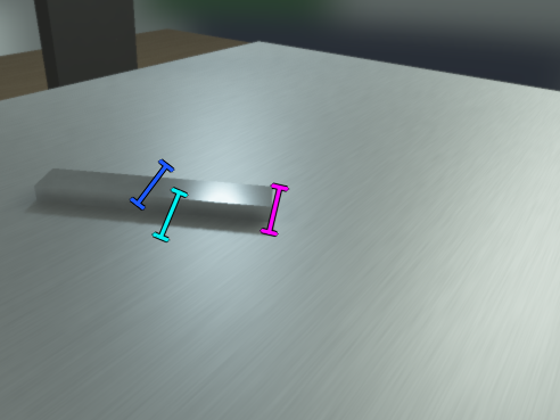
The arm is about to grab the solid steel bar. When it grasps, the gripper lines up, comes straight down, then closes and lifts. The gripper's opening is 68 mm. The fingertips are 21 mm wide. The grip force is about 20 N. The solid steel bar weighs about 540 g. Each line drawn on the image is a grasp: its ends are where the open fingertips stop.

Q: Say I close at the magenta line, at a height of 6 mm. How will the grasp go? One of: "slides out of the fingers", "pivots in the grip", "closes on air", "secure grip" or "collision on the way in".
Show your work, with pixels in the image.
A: Open fingertips: (269, 232) and (279, 187)
Way in: clear.
The fingers overlap it by 7 mm from their tips.
Width at the pads: 31 mm
Once gripped, the pads press on it head-on.
Weight: about 540 g
Center of mass: (155, 193), 85 mm horizontally from the middle of where it's gripped
That's more twist than the pads can resist.
Answer: pivots in the grip
